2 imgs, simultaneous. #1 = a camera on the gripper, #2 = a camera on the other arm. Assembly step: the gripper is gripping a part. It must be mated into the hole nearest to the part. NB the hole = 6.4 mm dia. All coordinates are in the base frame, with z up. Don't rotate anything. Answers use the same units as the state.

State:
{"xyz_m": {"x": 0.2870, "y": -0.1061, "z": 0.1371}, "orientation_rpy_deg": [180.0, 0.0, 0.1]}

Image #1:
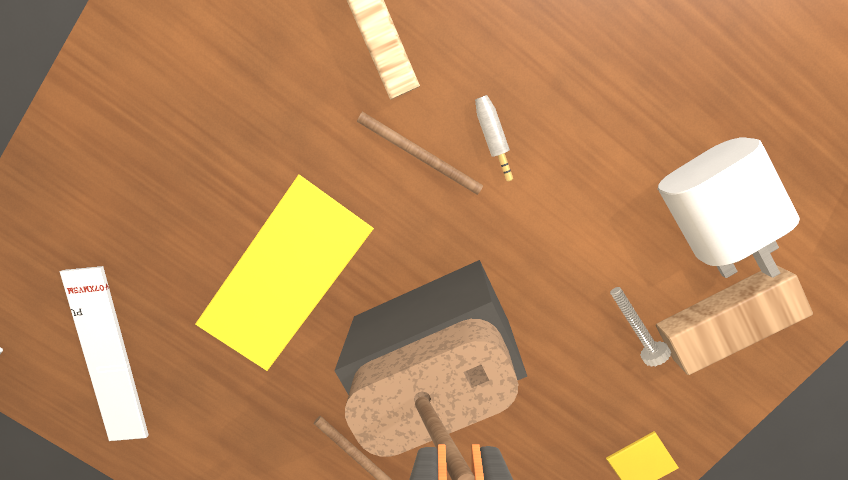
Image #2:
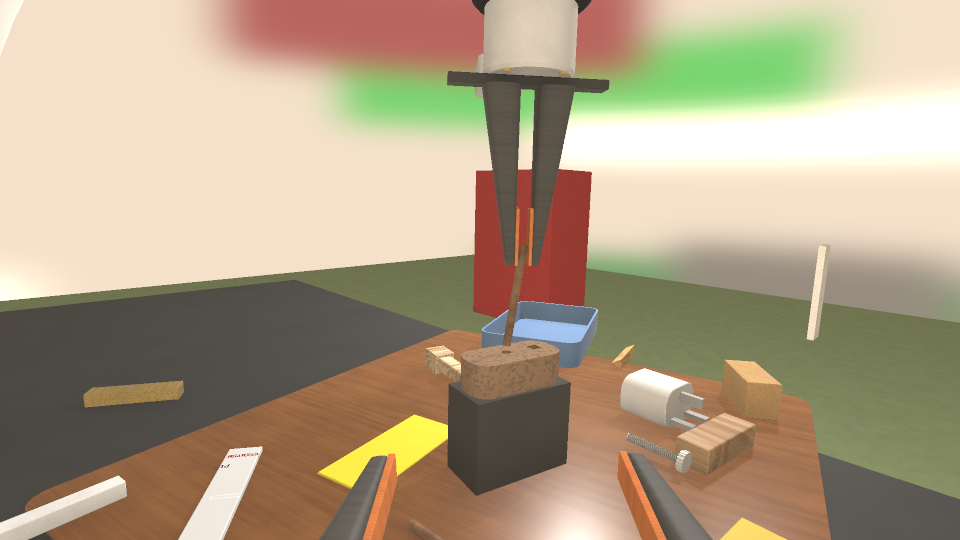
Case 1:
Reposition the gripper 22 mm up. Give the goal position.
{"x": 0.2870, "y": -0.1061, "z": 0.1591}
